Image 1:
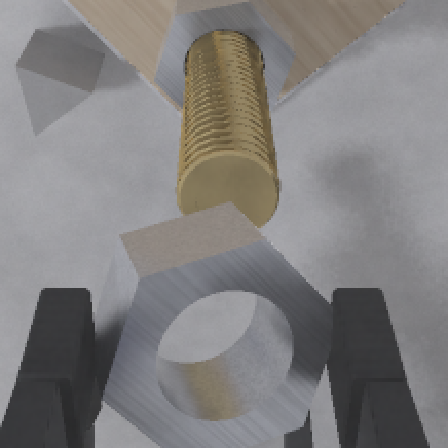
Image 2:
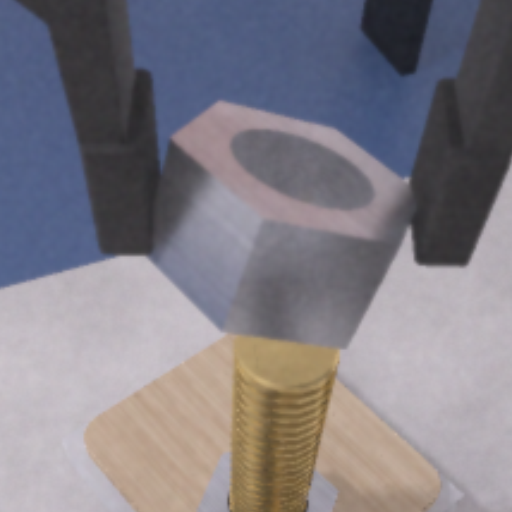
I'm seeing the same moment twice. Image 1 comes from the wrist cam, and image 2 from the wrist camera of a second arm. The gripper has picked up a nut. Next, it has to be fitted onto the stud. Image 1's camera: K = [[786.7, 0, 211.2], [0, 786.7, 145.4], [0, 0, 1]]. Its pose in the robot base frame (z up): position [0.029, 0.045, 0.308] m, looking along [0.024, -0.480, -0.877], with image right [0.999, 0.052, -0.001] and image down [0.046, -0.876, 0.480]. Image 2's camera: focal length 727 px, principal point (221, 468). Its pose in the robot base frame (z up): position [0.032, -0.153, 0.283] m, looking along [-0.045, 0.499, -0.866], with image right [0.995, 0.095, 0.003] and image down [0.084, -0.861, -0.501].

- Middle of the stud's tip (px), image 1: (228, 197)
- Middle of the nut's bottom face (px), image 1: (196, 305)
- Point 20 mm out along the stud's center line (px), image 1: (230, 250)
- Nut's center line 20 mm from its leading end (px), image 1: (225, 355)
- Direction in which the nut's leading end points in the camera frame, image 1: [-0.27, -0.25, 0.93]
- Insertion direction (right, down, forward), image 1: [0.00, -0.48, 0.88]
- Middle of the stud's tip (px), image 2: (287, 345)
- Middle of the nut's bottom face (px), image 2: (262, 274)
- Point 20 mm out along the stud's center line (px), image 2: (295, 278)
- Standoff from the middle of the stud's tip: 28.1 mm
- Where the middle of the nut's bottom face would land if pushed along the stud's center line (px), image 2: (255, 370)
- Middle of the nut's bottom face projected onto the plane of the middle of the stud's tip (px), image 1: (198, 224)
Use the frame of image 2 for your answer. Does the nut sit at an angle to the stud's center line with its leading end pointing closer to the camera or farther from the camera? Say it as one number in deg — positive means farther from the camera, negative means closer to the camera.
-15
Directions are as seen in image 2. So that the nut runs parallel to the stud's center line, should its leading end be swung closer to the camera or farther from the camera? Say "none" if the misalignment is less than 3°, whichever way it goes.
Farther
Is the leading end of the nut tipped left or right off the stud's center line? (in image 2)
Left
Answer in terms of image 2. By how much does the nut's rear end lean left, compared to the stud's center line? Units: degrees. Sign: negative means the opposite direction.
-15
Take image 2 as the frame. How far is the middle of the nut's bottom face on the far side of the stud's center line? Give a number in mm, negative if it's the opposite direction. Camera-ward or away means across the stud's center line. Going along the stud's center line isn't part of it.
-7.8
